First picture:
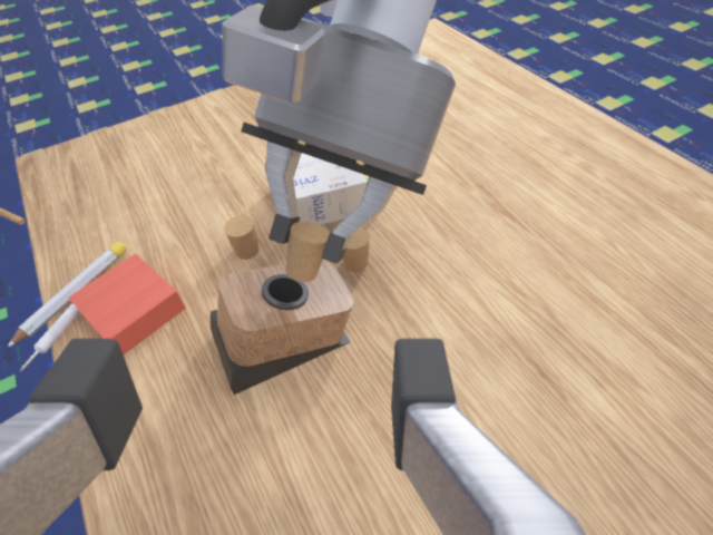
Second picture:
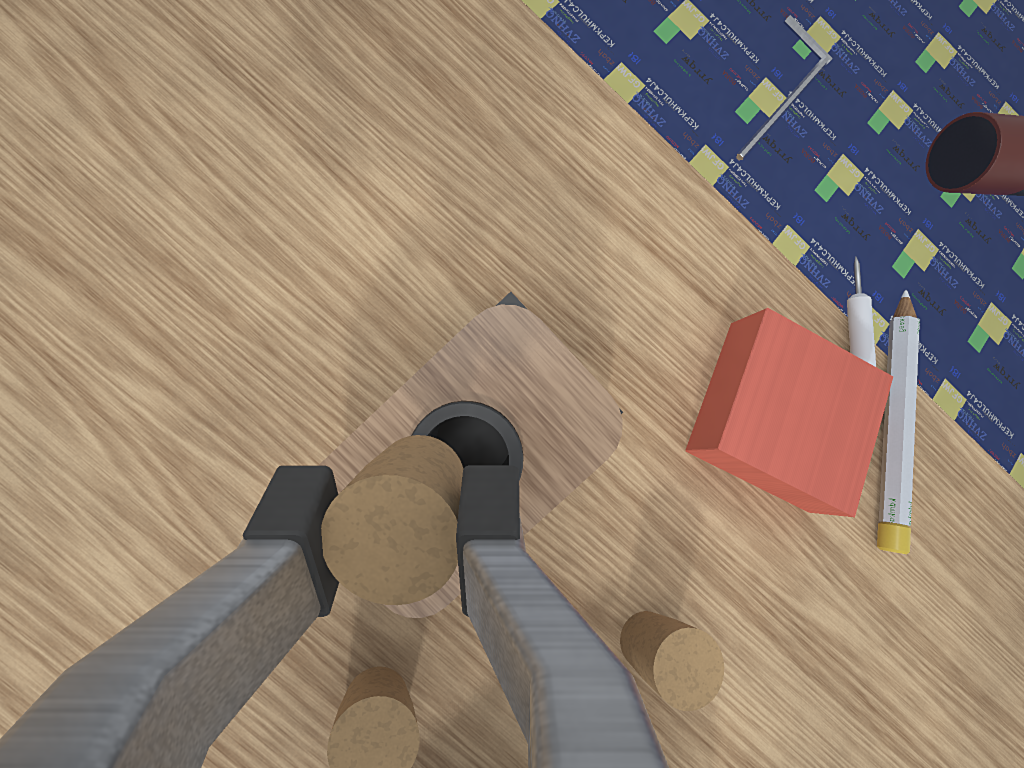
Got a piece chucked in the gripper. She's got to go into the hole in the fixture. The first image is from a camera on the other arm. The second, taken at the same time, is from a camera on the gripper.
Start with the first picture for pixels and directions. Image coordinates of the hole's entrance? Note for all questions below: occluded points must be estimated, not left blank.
[285, 289]
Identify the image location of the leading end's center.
[301, 272]
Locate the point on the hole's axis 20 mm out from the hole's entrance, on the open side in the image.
[289, 267]
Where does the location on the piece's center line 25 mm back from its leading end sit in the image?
[309, 238]
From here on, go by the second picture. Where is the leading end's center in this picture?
[420, 477]
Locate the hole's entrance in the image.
[464, 460]
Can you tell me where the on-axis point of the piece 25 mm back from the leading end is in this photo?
[396, 529]
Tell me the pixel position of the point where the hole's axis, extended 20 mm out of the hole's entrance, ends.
[455, 479]
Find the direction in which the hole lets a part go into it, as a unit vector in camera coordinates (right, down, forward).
[0.01, -0.07, 1.00]
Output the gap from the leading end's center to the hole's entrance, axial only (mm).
20.1 mm
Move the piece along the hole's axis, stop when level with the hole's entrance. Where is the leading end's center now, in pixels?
[434, 459]
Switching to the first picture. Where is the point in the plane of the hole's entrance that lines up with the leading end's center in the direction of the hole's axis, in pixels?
[296, 294]
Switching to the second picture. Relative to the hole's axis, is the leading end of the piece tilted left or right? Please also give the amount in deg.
0°
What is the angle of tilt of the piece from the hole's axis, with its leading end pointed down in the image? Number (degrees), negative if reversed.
-8
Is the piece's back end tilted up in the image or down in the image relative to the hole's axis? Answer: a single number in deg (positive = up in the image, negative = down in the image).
-8
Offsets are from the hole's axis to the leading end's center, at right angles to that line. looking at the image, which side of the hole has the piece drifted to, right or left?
left
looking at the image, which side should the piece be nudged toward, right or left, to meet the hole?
right
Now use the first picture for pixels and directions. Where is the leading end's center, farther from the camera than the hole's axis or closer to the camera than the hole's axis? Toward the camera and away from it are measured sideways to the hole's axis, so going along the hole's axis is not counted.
Closer
